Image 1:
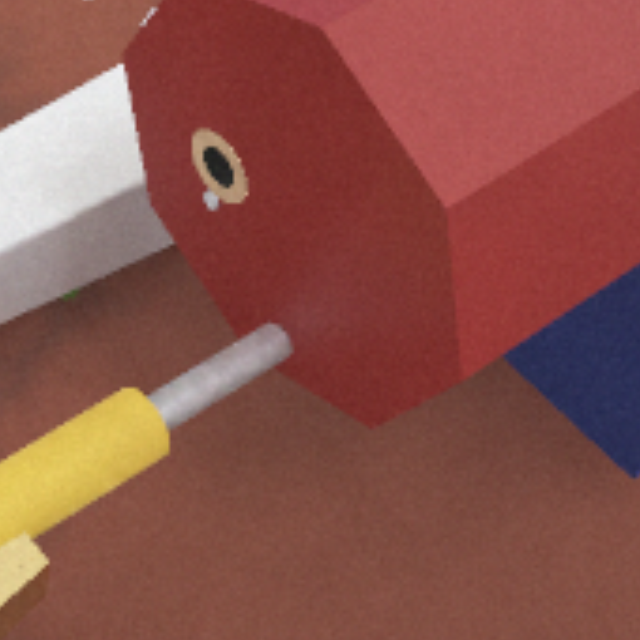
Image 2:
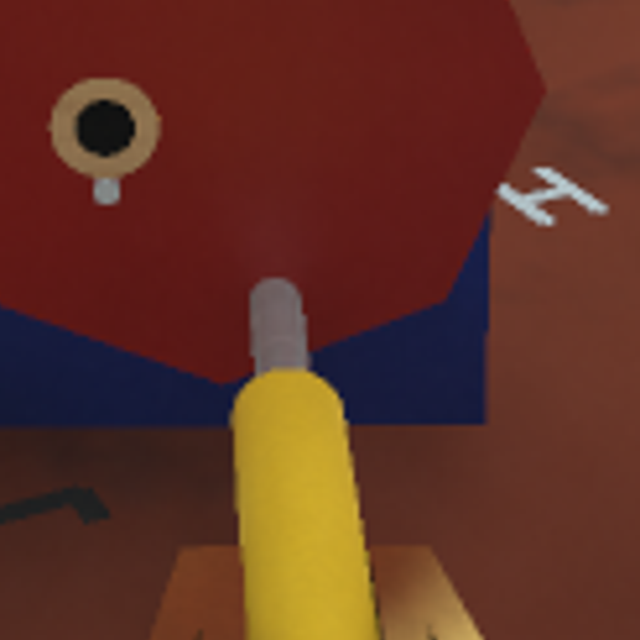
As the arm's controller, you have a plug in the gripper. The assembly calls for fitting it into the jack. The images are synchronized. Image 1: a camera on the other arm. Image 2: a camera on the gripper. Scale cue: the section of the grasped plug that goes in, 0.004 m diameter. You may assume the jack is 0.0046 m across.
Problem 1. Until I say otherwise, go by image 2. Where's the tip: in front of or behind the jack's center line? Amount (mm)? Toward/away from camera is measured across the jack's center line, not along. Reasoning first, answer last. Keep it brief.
Image 2: tip at (274, 298), jack at (104, 128)
Image 1: tip at (281, 337), jack at (218, 166)
Let g be the gap along the axis, d the offset away from image 2's camera, and s the offset to the right in image 2
s ≈ 12.7 mm
In image 2 it looks 12.0 mm out along the axis: 0.41 g + 0.91 d - 0.09 s = 12.0
In image 1 it looks 3.1 mm out along the axis: 0.87 g + 0.42 d - 0.24 s = 3.1
Solving: g = 0.1 mm, d = 14.4 mm
Final answer: 14.4 mm behind
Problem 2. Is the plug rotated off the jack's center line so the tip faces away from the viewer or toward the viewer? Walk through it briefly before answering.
If it were straight, the plug would be seen about 29° from end-on
It's seen about 27° from end-on
Its tail end leans 29 - 27 = 2° toward the viewer, so its tip points away from the viewer
Final answer: Away
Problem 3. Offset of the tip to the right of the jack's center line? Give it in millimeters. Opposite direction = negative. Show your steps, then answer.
Tip at (274, 298), jack at (104, 128)
Gap along the axis ≈ 0.2 mm
Pushed straight in, it lands at (274, 297)
Its miss has a component of 166.7 px to the right
Scale that way ≈ 13.13 px/mm
Offset = 166.7 / 13.13 = 12.7 mm
Final answer: 12.7
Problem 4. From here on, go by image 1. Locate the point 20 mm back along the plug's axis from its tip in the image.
(128, 431)
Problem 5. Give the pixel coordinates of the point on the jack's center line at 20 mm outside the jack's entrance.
(57, 259)
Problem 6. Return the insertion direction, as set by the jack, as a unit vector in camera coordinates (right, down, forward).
[0.81, -0.45, 0.37]
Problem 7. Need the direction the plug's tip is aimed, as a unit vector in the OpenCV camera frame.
[0.81, -0.43, 0.40]
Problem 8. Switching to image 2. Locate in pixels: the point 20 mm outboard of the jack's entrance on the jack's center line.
(95, 253)
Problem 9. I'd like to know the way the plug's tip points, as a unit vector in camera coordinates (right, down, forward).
[0.03, -0.27, 0.96]
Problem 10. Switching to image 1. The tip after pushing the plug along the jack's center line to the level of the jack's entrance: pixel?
(283, 336)
